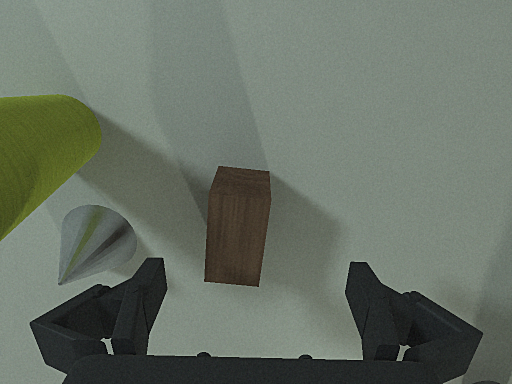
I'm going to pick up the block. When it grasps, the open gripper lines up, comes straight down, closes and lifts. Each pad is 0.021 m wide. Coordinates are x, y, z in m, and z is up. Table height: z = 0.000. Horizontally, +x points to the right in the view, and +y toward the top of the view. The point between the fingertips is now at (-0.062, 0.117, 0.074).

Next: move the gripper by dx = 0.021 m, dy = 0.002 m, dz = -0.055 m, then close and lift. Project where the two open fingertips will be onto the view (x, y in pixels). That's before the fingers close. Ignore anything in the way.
(219, 217) and (359, 220)

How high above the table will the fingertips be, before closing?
0.020 m

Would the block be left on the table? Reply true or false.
true
